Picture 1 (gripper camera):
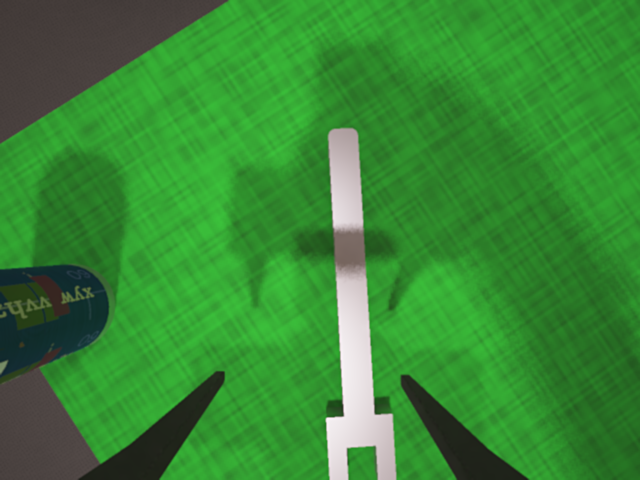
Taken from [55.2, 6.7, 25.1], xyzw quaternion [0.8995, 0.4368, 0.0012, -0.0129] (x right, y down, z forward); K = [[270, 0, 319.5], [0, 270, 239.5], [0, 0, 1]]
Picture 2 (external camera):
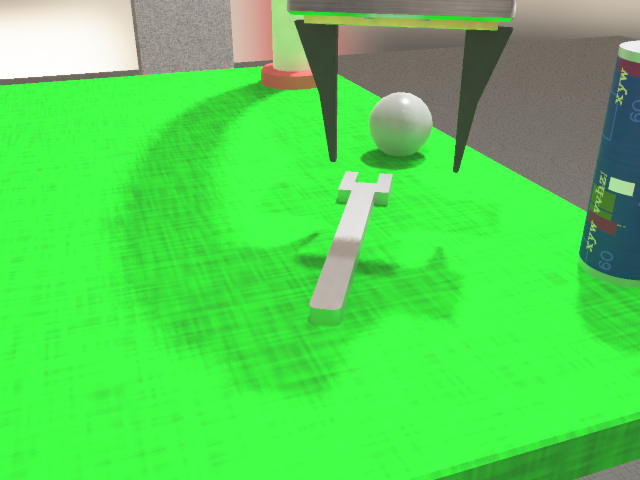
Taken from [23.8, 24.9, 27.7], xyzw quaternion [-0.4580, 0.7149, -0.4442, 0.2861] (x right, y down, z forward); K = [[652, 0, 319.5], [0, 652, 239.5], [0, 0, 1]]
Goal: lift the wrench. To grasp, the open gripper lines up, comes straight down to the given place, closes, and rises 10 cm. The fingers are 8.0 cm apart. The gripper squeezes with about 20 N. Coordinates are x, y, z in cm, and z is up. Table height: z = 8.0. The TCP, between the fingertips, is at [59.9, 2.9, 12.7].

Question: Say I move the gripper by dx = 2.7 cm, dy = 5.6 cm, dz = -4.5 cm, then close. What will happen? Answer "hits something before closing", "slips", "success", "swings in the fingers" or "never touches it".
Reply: hits something before closing

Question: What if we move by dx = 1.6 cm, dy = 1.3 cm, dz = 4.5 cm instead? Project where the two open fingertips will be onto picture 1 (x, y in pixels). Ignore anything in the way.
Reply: [239, 467] and [515, 471]

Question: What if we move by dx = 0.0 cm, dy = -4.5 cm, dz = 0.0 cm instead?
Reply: [145, 438] and [323, 441]
